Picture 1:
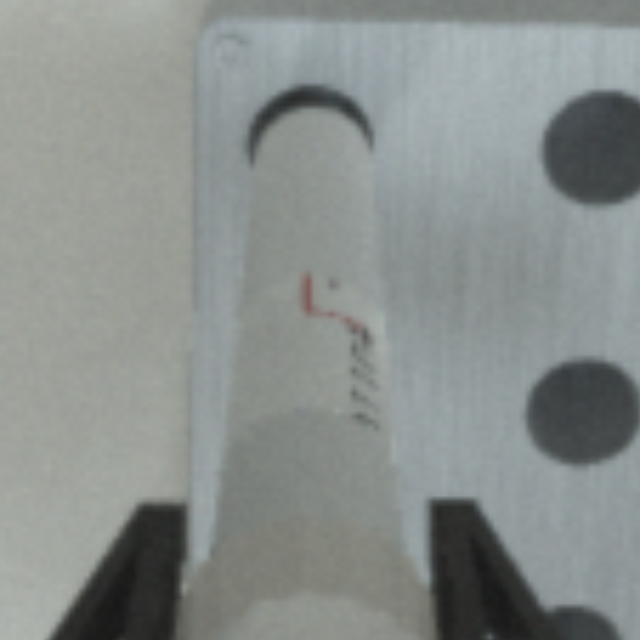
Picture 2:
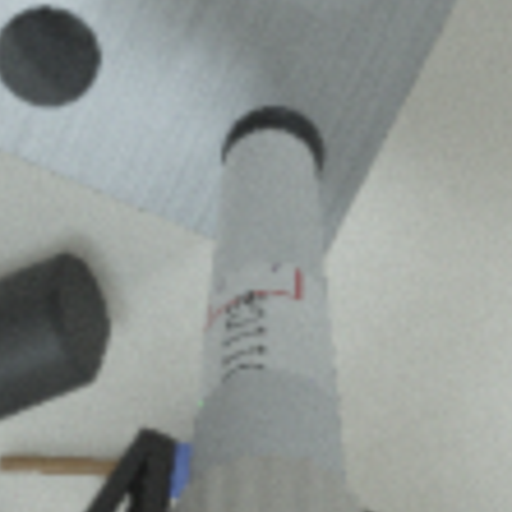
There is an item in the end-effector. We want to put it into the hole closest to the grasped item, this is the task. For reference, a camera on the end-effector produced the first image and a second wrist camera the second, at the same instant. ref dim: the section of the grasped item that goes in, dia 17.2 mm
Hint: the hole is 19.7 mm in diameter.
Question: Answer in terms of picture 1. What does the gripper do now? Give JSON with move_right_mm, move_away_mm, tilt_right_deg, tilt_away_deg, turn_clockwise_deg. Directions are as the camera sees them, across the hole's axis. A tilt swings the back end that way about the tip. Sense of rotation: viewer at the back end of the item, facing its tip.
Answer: {"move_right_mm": -0.4, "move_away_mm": 0.7, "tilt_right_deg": 0, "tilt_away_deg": 0, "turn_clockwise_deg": 0}
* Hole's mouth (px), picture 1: [310, 145]
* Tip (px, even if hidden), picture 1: [313, 159]
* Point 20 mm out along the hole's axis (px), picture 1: [309, 198]
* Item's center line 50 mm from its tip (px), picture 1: [310, 326]
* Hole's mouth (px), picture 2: [273, 155]
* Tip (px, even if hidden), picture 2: [269, 172]
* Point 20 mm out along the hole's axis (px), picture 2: [273, 196]
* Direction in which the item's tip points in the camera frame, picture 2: [-0.06, -0.21, 0.98]
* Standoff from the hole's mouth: 7.5 mm
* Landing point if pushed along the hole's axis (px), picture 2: [269, 157]
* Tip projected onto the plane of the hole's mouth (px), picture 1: [313, 140]
